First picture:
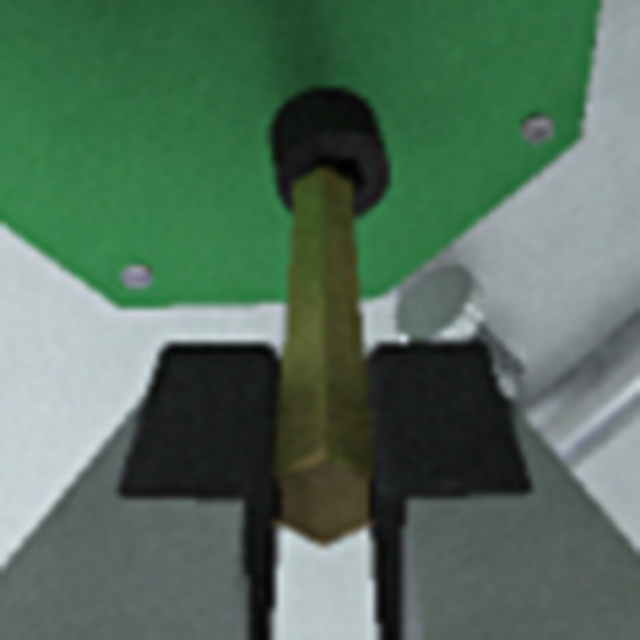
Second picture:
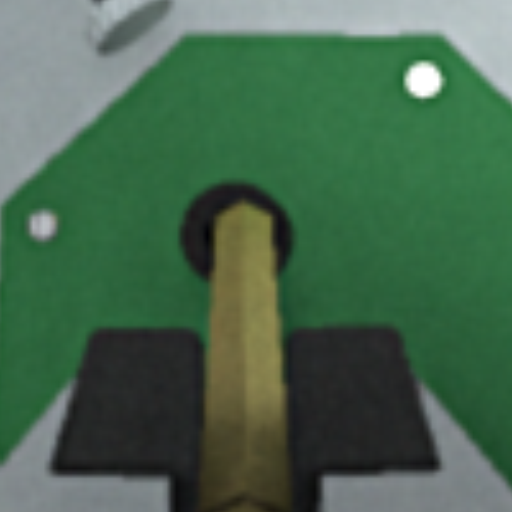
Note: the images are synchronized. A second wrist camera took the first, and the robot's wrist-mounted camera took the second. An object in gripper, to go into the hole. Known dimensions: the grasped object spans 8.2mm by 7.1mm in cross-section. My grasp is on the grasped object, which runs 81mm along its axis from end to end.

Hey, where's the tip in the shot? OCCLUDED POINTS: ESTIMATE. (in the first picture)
(322, 197)
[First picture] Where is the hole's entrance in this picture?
(333, 179)
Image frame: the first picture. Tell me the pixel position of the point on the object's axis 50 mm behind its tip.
(323, 343)
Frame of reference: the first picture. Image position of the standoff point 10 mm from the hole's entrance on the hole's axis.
(343, 226)
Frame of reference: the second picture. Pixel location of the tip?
(243, 229)
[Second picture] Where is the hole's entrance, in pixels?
(233, 234)
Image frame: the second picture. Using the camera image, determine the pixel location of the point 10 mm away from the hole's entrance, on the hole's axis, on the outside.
(224, 230)
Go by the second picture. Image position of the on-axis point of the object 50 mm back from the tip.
(244, 379)
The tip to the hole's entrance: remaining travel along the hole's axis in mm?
3 mm
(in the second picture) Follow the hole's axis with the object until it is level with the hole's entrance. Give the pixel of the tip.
(246, 230)
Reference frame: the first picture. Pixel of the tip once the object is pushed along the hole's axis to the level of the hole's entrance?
(320, 184)
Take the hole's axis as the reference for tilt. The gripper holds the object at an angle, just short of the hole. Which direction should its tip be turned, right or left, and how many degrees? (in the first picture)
Left, 3 degrees
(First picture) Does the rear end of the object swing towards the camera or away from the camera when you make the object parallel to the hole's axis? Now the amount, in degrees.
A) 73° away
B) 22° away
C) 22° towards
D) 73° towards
B
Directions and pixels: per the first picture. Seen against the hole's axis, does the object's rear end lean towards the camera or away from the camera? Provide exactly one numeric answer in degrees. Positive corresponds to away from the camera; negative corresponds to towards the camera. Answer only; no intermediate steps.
-22
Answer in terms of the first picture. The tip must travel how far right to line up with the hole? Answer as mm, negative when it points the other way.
2
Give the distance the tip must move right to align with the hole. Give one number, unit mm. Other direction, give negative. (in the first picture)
2
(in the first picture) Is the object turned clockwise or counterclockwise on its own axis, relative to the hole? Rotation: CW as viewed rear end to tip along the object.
clockwise
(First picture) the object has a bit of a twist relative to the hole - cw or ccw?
cw
